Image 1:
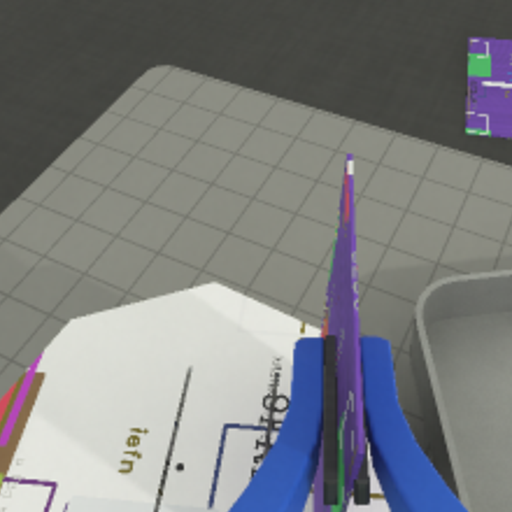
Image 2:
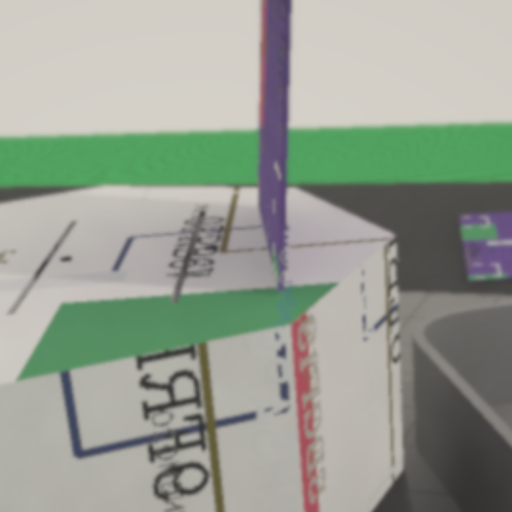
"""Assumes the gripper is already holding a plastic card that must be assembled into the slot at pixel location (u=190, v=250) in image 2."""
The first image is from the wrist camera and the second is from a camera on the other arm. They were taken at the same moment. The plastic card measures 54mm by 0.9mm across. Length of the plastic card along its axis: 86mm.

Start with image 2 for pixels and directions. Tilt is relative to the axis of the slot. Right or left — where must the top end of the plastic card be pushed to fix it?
It must be pushed to the left.

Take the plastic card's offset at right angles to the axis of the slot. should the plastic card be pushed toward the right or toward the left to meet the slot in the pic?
toward the left

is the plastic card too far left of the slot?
no

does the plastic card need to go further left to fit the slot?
yes

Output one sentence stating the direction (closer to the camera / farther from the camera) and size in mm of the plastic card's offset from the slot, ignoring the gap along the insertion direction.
The plastic card is 1.5 mm closer to the camera.

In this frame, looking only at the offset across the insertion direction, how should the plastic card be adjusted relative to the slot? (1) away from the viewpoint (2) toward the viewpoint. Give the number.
1
